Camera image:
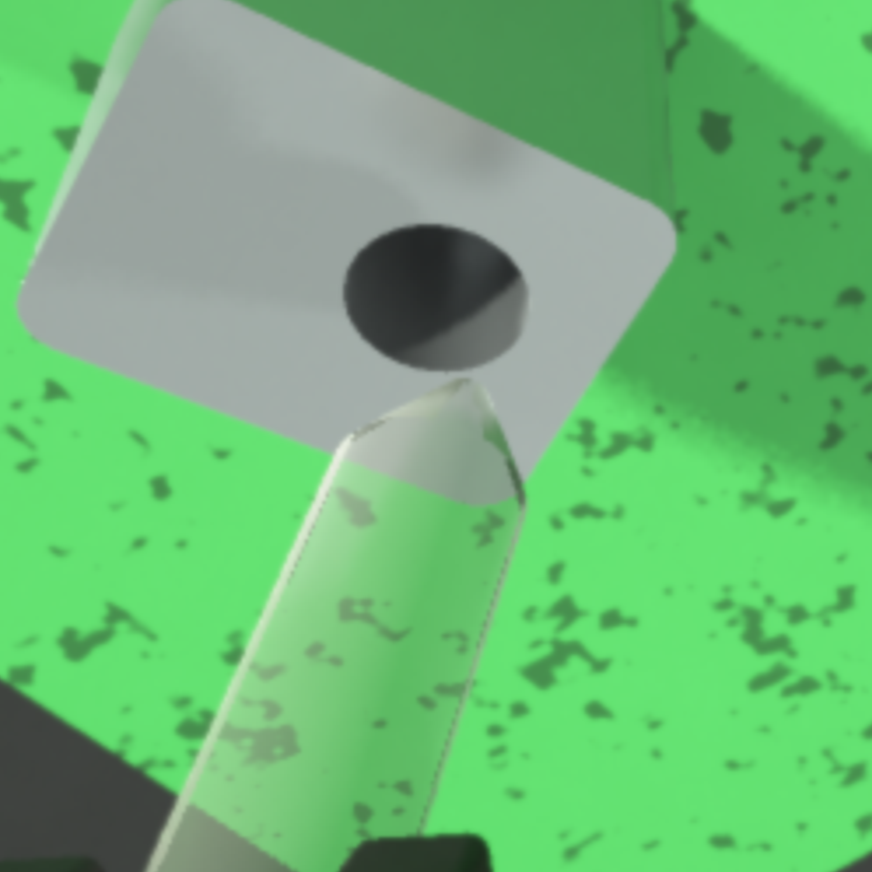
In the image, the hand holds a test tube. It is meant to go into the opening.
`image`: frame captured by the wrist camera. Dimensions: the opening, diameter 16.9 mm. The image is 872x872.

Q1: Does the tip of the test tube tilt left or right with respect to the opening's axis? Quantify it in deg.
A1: Right, 9°

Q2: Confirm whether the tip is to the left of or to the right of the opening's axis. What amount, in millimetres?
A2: Right, 3.2 mm

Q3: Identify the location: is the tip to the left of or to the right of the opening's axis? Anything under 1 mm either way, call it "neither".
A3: Right

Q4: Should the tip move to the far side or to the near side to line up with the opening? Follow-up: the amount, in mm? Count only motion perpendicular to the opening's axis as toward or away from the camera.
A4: Far side, 4.0 mm

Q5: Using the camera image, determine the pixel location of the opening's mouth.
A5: (437, 300)

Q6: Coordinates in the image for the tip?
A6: (466, 396)

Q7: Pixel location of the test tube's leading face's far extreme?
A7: (465, 413)

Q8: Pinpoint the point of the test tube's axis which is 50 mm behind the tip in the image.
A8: (308, 805)

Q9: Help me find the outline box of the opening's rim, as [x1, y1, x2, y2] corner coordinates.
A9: [343, 224, 529, 371]

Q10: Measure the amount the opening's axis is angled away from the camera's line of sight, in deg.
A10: 33°

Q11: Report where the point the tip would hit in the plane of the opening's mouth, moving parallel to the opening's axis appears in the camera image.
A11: (476, 268)

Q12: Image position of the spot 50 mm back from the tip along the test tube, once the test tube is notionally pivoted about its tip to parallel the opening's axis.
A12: (435, 802)

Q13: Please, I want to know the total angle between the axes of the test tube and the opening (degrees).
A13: 10°
